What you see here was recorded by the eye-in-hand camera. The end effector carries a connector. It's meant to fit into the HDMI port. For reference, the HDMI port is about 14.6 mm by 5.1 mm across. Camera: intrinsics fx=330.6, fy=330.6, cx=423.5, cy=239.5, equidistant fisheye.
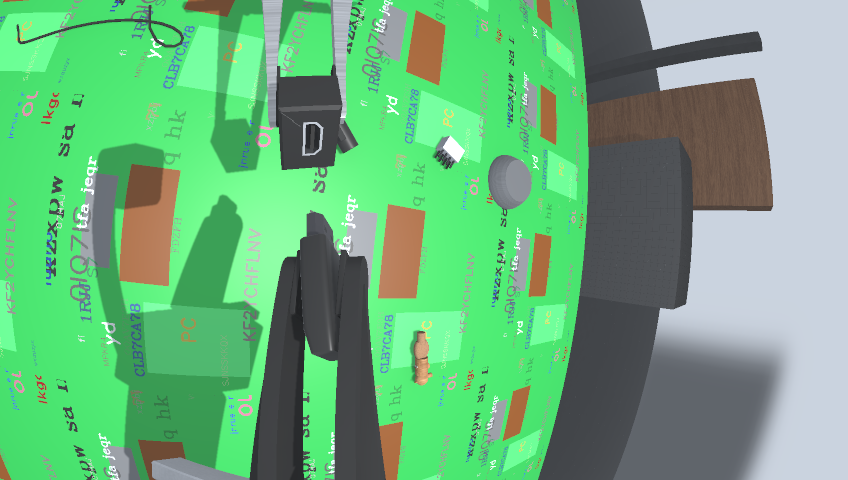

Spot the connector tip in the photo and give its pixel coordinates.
[321, 223]

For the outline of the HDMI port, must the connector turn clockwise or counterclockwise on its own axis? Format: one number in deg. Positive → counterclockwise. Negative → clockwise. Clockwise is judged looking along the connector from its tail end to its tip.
-21

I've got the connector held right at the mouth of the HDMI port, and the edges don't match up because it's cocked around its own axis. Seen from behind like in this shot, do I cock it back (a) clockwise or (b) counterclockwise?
a

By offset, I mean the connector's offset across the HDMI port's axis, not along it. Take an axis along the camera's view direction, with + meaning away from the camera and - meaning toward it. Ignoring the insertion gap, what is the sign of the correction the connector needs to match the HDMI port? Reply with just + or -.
-

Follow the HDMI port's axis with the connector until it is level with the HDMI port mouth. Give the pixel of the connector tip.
[312, 149]

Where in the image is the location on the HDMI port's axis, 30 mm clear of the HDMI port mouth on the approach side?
[321, 211]

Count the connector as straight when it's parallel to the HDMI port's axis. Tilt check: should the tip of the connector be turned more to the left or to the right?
left

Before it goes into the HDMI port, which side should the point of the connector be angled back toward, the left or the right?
It should be angled back toward the left.

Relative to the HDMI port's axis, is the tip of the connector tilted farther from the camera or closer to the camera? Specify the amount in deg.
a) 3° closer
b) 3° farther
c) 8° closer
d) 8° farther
b

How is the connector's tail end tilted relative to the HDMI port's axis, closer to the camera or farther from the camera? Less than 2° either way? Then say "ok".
Closer
